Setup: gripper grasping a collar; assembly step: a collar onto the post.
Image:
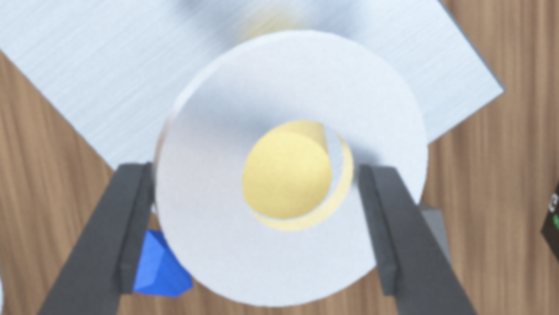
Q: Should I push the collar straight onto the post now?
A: Not yet. Swing the collar's tail end 17.6 degrees left and 2.4 degrees farther from the camera, pivoting on its leading end. Move the collar 1.3 mm left and 5.7 mm farther from the camera. Then slide it straight on.

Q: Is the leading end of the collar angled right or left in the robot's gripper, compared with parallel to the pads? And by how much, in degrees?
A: left, 17.3 degrees
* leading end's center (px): (290, 167)
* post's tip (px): (284, 176)
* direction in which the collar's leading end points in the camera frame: [-0.33, -0.28, 0.90]
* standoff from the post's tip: 8.1 mm
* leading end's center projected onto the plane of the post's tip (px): (288, 150)
